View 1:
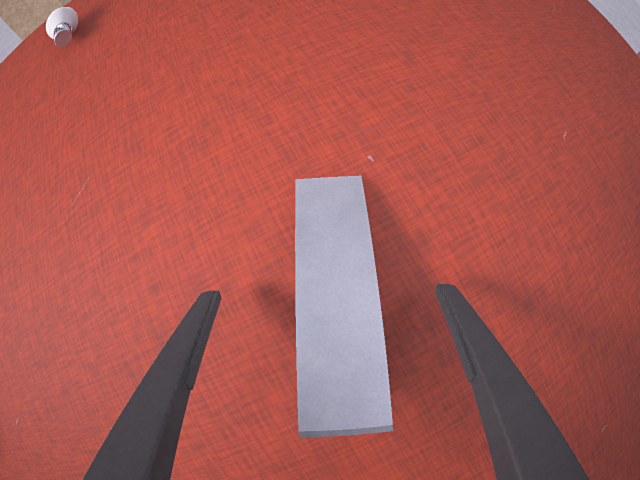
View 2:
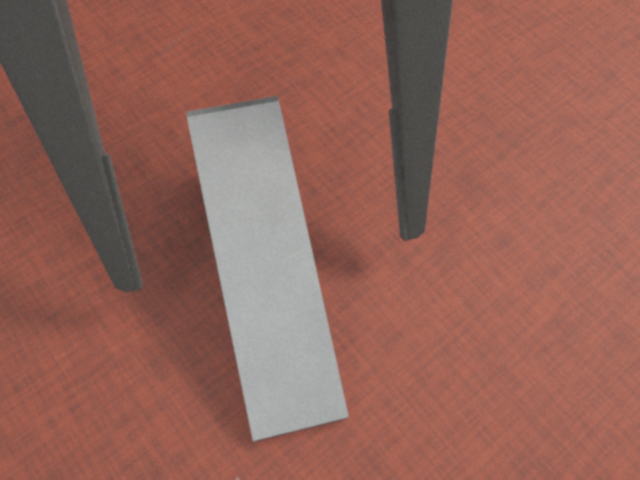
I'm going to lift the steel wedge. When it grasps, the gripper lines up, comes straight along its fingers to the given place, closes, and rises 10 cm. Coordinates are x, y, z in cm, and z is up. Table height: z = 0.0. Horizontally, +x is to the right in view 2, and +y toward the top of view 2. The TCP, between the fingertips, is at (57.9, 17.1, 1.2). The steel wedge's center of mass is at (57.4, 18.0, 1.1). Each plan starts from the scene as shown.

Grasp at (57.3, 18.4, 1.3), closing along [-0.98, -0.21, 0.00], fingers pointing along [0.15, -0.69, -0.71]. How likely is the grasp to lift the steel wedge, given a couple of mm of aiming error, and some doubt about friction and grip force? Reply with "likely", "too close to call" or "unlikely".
likely

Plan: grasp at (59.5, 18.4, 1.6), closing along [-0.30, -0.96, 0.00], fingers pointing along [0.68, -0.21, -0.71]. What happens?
It slips out as the fingers close.

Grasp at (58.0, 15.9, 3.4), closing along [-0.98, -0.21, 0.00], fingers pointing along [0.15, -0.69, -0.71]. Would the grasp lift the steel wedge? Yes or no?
No

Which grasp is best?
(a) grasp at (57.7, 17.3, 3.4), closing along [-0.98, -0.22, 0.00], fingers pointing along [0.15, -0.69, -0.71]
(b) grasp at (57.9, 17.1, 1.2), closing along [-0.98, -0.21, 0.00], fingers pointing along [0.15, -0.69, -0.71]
(b)

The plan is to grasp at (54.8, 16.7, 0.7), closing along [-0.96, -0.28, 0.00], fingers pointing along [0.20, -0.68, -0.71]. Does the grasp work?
No.

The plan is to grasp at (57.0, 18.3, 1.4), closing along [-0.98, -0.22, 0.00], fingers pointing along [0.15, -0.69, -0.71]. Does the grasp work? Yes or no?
Yes
